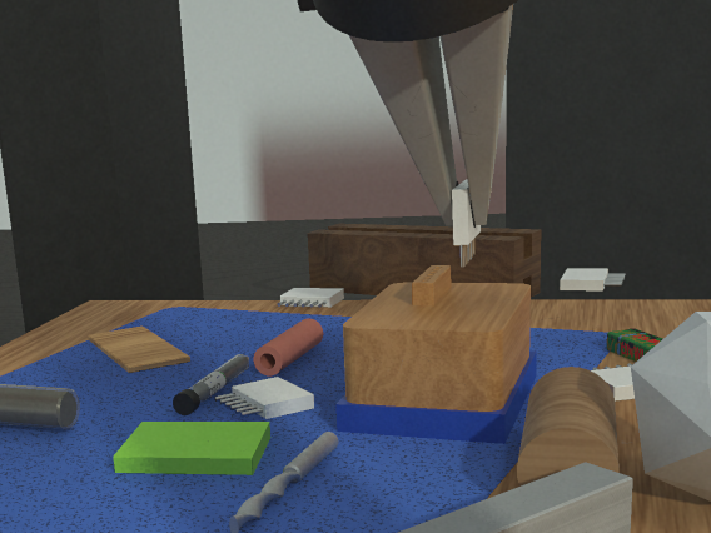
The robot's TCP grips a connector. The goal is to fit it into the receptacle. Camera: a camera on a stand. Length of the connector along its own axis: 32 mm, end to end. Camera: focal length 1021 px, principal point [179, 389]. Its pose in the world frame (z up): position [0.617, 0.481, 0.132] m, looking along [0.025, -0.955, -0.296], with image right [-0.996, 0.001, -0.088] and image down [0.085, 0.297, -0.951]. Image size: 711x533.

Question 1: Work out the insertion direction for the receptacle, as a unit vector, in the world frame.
[0.00, 0.00, -1.00]
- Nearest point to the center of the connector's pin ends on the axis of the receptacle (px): [431, 273]
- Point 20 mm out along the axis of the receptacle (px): [431, 224]

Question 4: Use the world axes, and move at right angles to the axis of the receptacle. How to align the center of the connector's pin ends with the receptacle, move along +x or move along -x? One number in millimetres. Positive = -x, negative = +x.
-20
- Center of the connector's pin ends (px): [468, 260]
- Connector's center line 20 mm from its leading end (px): [466, 213]
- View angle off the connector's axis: 79 deg

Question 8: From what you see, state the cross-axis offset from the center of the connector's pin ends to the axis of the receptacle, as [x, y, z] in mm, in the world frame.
[20.2, 19.8, 0.0]

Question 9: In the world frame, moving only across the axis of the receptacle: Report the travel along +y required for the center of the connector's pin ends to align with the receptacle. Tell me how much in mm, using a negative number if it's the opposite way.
+20

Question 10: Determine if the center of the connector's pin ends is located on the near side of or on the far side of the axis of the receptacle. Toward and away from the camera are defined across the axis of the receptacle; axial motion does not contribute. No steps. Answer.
Far side
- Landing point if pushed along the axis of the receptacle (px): [468, 260]

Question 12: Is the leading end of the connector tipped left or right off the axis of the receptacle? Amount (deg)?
Right, 1 deg

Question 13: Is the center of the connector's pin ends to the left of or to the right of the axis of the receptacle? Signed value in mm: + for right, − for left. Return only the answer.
+15

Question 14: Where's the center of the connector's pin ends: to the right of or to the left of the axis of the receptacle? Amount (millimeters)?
Right, 15 mm
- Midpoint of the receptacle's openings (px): [431, 273]
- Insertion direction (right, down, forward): [0.09, 0.95, 0.30]
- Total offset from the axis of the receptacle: 28 mm
